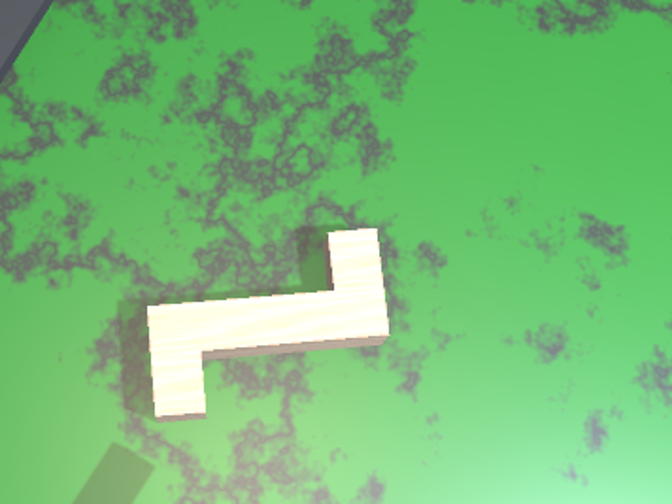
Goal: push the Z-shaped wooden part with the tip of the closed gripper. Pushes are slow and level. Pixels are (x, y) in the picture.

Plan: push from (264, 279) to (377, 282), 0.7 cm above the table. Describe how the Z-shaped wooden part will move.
It slides, and turns clockwise by about 15° (seen from above).
